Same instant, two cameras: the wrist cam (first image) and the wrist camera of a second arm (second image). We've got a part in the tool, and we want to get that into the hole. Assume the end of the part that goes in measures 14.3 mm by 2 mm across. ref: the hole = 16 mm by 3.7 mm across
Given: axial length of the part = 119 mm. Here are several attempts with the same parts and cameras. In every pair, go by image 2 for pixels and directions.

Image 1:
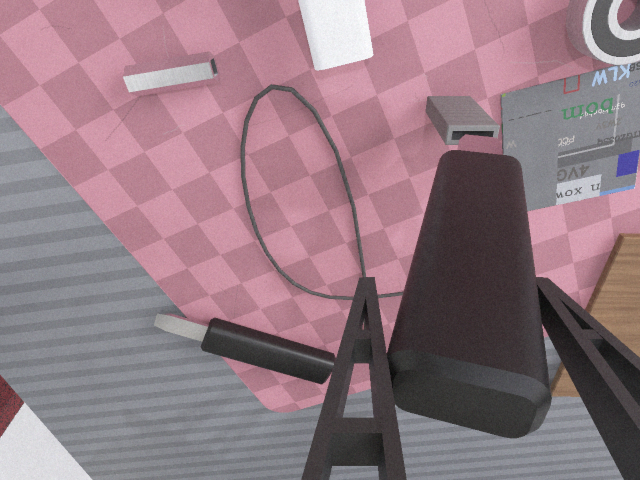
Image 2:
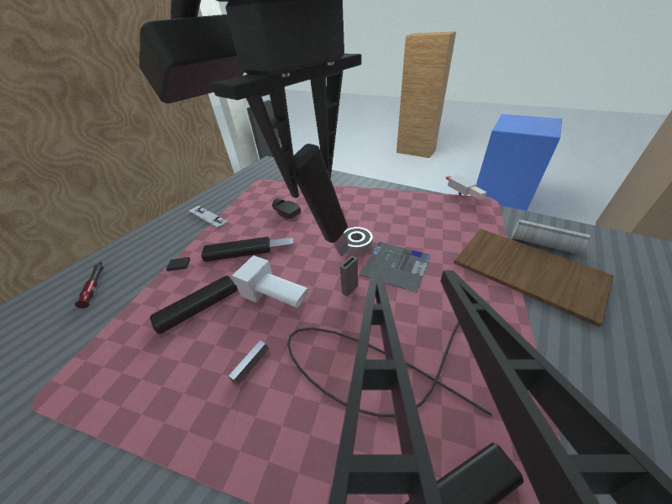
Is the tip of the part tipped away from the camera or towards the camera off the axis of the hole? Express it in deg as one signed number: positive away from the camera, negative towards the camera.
13
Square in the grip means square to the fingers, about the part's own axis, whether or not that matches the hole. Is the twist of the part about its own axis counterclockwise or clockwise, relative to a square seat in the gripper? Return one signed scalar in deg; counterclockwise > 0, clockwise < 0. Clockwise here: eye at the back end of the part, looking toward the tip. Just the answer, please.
0
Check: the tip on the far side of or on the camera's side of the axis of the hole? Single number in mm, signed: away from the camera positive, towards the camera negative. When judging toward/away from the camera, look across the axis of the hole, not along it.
2
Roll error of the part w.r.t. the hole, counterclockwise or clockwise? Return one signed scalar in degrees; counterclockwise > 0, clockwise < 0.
0
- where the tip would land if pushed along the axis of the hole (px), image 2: (345, 261)
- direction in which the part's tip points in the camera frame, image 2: [0.27, 0.56, 0.79]

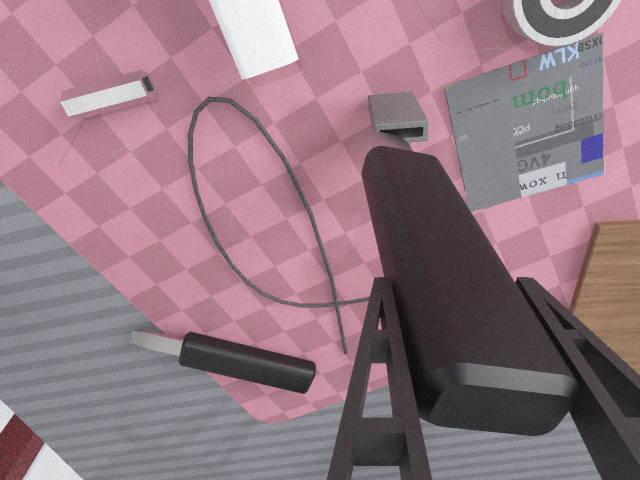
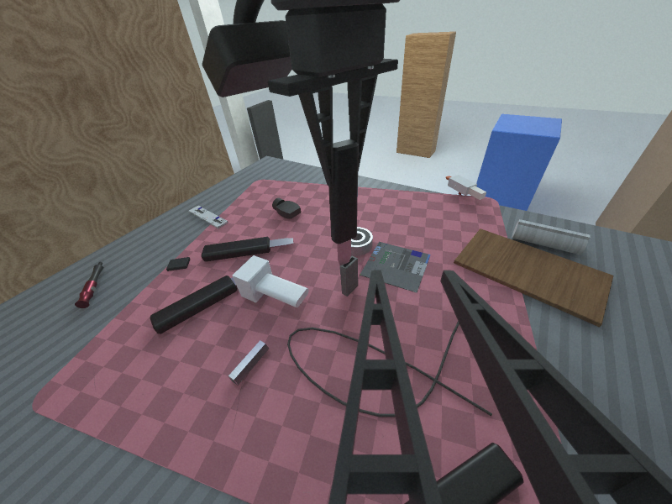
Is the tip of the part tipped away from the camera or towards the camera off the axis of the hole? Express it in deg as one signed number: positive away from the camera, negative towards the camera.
-2
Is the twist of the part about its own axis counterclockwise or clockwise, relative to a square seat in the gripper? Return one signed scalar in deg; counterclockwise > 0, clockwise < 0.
-12
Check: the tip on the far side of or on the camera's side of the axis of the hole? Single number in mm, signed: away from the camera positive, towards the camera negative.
-4
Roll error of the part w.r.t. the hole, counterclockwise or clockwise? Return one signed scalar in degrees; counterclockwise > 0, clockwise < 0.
-17
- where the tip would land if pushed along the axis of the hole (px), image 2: (344, 265)
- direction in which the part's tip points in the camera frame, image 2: [0.04, 0.77, 0.63]
